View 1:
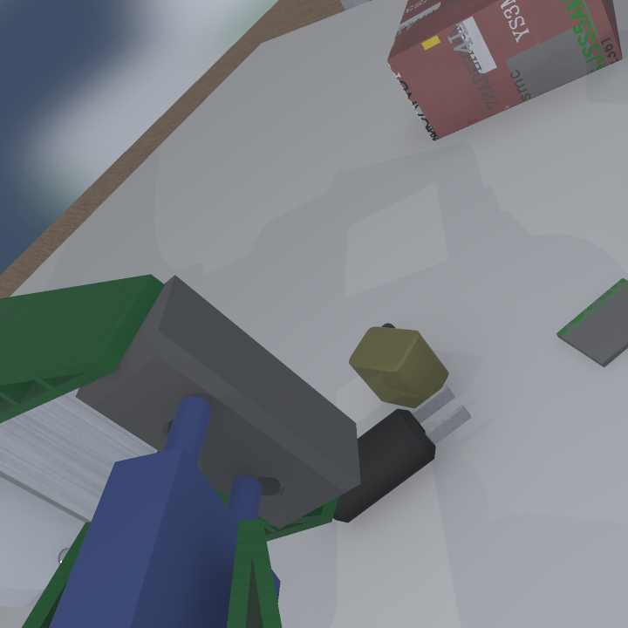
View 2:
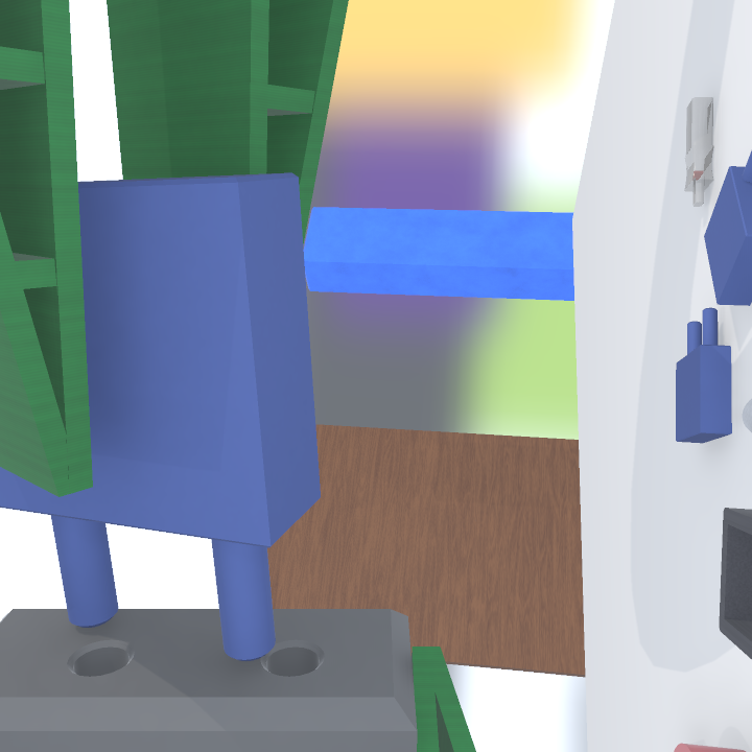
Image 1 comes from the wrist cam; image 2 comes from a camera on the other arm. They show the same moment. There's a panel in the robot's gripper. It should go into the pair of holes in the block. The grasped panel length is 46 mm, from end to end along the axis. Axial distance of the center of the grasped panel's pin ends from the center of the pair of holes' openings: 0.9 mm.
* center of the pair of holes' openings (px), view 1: [226, 461]
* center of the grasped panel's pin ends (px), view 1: [223, 446]
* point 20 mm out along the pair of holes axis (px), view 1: [211, 570]
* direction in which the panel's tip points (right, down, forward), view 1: [0.07, -0.60, 0.80]
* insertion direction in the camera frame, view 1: [-0.01, -0.60, 0.80]
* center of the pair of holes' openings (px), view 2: [197, 657]
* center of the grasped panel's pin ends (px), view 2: [169, 632]
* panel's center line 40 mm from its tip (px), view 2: [117, 249]
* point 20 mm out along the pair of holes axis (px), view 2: [186, 470]
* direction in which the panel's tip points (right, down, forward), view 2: [0.04, 0.96, 0.27]
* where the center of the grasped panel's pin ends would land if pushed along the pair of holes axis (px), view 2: [169, 640]
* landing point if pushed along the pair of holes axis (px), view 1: [223, 442]

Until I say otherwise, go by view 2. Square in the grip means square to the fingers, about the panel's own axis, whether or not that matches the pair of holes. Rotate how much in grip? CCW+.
-19°

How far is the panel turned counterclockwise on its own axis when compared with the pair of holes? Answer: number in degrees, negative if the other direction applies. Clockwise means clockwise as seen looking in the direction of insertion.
-21

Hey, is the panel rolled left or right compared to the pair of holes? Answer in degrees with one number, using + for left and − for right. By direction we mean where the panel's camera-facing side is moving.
21

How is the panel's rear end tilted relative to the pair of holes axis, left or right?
left

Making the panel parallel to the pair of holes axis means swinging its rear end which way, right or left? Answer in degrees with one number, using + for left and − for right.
-3

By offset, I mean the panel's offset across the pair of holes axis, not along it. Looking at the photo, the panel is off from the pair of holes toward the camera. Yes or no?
No

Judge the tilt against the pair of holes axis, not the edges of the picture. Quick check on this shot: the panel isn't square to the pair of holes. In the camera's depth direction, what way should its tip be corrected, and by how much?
Toward the camera, 2°

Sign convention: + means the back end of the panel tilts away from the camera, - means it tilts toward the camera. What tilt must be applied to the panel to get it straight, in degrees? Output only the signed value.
+2

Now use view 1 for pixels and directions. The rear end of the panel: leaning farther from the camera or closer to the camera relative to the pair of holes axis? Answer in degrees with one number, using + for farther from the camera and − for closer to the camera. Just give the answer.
1

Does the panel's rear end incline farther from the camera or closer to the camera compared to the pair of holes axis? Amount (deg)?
farther, 1°
